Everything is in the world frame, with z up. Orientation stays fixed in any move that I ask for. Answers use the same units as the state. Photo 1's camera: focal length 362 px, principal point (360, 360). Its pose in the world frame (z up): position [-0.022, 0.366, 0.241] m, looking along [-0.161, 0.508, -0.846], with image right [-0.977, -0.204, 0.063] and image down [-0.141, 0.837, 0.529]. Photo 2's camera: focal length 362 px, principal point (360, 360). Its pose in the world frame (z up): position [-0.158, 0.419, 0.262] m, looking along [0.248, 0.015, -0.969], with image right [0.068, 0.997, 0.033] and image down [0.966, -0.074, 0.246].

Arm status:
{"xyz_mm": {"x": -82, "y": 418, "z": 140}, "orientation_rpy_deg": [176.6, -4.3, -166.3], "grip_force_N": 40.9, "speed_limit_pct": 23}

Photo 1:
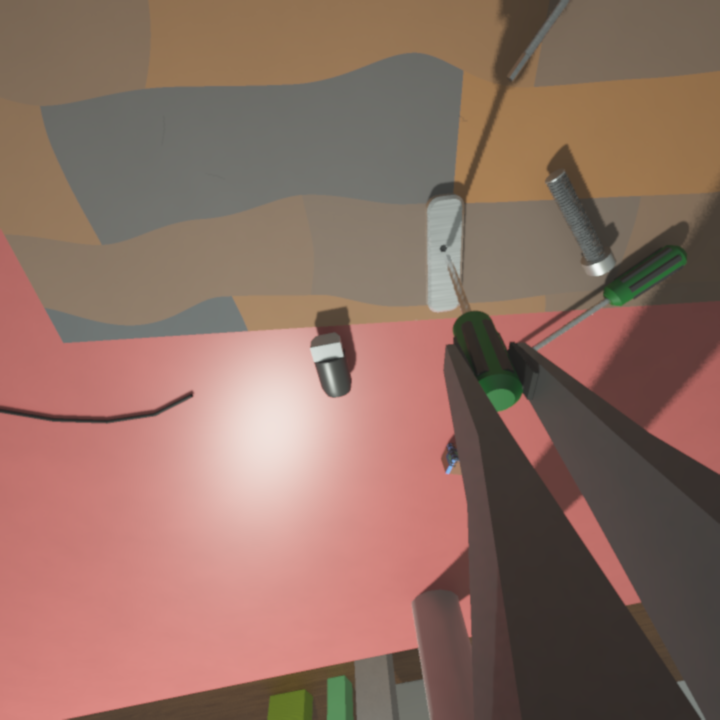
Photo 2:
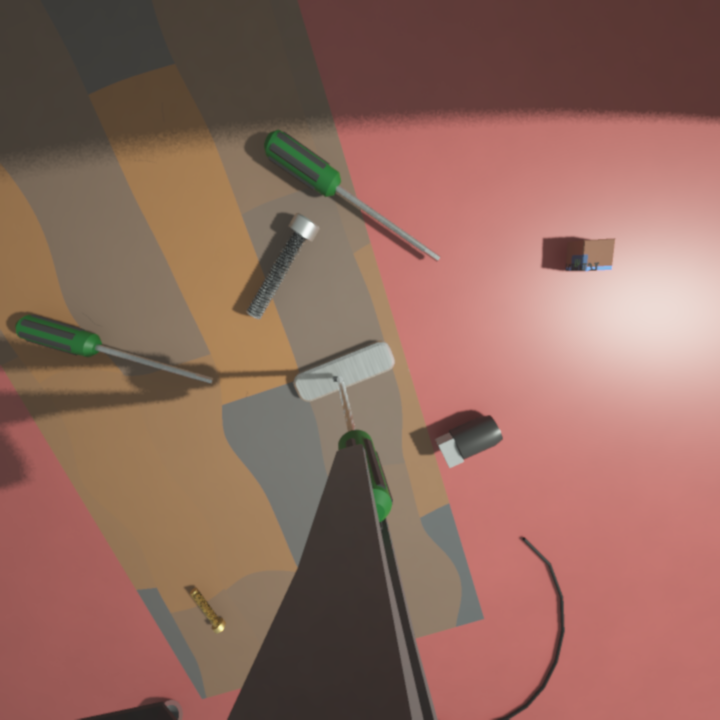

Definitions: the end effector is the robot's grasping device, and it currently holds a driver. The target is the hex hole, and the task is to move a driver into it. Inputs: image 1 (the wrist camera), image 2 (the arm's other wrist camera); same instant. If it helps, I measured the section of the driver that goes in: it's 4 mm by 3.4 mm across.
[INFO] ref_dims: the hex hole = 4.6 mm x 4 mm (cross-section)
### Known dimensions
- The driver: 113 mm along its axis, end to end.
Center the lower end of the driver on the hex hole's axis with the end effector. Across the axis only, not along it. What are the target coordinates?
{"x": -80, "y": 415, "z": 140}
